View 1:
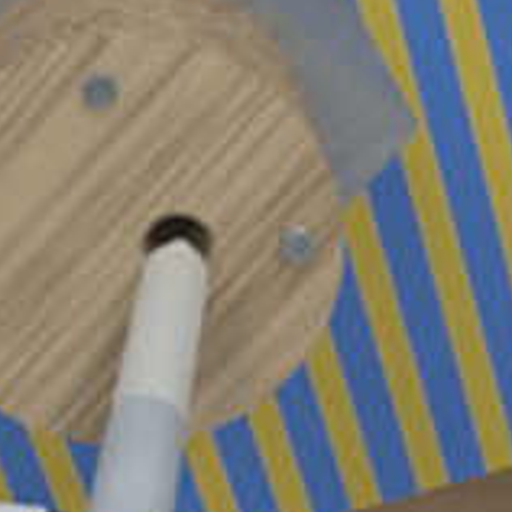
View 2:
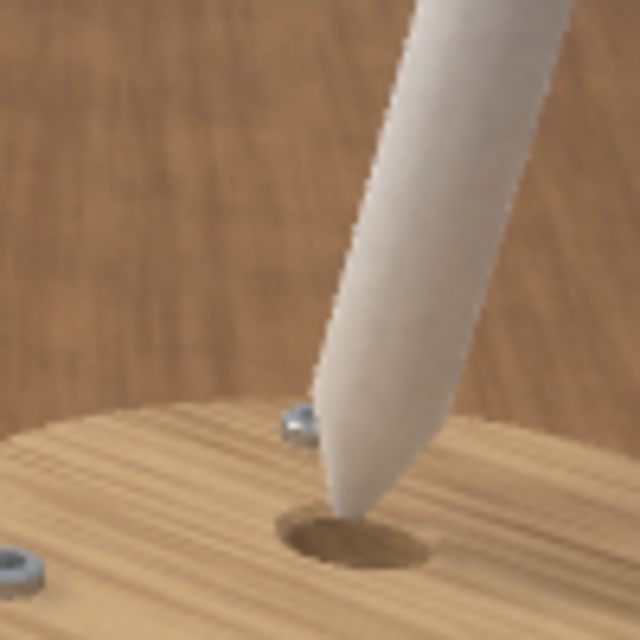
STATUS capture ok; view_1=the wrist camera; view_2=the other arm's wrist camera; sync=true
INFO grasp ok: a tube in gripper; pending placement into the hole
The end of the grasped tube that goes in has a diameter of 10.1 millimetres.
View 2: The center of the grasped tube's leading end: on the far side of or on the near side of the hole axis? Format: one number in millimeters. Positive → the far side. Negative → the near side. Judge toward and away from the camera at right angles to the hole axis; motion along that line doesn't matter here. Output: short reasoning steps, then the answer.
View 2: tip at [348, 511], hole at [358, 535]
View 1: tip at [180, 246], hole at [178, 248]
Let g be the gap along the axis, d the offset away from view 2's camera, and s the offset to the right in view 2
s ≈ -1.1 mm
In view 2 it looks 1.6 mm out along the axis: 0.92 g + 0.38 d = 1.6
In view 1 it looks 0.5 mm across the axis (right is positive): 0.97 d - 0.24 s = 0.5
Solving: g = 1.6 mm, d = 0.2 mm
Answer: 0.2
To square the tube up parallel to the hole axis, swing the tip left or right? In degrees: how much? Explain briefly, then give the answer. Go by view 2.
Tip at [348, 511]
30 mm back along its center line: [456, 138]
If it were straight, that would be at [414, 116]
The difference has a component of 44.8 px right
At about 14.47 px/mm, that's 44.8 / 14.47 = 3.1 mm
Its back end leans asin(3.1 / 30) = 6° that way, so its tip points left
Answer: 6° right
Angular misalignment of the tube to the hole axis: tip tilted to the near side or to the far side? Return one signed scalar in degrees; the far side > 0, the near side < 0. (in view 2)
6
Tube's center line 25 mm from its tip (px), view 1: [165, 327]
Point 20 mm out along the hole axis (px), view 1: [181, 301]
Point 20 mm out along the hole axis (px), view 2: [402, 279]
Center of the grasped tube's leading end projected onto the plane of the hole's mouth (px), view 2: [344, 532]
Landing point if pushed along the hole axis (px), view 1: [180, 242]
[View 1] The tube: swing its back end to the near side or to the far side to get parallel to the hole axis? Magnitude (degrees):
4° to the near side
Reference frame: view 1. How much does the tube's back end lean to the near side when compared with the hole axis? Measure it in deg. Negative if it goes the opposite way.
-4
